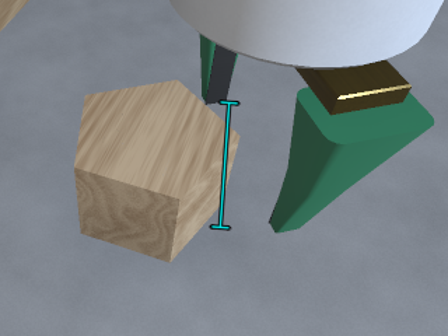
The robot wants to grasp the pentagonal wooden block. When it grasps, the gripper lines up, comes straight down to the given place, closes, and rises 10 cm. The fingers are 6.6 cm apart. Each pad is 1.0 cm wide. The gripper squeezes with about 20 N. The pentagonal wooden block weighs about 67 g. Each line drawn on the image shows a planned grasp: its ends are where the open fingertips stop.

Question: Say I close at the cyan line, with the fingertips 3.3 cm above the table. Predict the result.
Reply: It slips out as the fingers close.
